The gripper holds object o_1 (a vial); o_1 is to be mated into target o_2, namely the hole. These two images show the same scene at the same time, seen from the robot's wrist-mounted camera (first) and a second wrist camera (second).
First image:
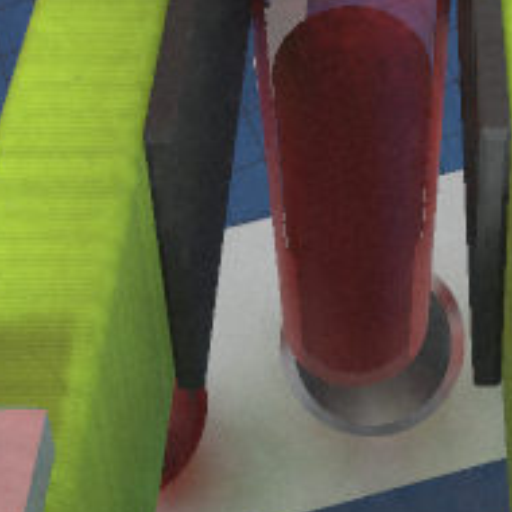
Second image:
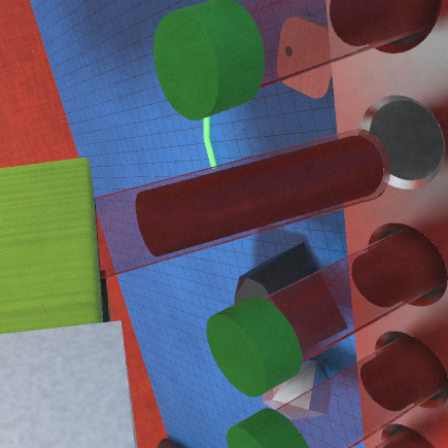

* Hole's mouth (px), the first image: (372, 340)
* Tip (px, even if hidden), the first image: (355, 320)
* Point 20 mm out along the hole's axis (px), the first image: (369, 297)
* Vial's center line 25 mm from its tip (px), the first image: (354, 216)
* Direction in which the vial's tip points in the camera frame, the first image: [-0.03, 0.62, 0.79]
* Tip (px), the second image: (366, 164)
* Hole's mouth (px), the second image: (399, 143)
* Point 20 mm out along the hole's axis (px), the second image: (333, 172)
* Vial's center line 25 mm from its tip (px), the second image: (265, 191)
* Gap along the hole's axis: 9.9 mm
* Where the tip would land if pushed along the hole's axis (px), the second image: (397, 150)
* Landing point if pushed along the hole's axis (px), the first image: (357, 340)
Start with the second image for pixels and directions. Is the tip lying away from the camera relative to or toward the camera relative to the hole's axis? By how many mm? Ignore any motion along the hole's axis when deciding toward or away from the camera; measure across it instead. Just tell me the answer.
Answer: Away, 1.1 mm
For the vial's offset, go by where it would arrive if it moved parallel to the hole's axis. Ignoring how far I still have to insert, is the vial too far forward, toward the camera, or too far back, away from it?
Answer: It's too far back.
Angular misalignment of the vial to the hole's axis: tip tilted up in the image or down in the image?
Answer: Down
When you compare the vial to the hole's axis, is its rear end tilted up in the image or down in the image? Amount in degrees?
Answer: Up, 7.3°
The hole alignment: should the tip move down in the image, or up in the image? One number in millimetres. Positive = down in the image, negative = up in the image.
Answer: -1.3
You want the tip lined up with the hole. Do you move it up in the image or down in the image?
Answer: Up
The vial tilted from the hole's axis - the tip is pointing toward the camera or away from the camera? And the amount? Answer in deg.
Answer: Toward, 7.0°
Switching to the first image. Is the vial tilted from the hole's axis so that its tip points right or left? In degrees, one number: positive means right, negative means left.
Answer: -0.9
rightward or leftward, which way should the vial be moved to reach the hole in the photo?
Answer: rightward
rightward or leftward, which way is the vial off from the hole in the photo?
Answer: leftward
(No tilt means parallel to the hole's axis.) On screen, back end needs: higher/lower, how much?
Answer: Lower, 10.0°
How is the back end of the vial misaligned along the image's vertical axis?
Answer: Tilted up
